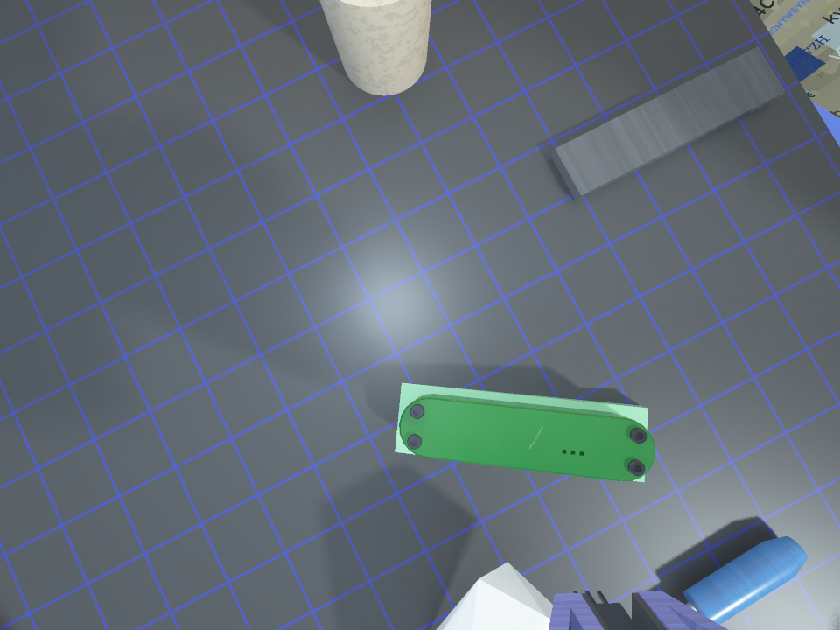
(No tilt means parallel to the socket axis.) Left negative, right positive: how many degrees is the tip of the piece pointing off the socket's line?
-8°

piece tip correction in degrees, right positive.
8

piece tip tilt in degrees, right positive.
-8

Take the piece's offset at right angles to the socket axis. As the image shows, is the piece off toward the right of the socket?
No

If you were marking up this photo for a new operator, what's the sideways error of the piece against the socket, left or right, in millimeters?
Left, 6 mm

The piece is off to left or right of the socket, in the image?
Left

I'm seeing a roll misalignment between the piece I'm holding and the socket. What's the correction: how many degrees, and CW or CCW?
5° CW

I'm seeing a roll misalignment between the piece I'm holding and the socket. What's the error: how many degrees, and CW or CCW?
5° CCW

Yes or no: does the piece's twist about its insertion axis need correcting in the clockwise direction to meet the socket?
Yes

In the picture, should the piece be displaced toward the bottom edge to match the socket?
No

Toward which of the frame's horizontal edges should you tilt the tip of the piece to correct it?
Toward the bottom edge

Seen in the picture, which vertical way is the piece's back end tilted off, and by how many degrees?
Down, 7°

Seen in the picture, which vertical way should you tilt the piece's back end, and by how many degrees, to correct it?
Up, 7°
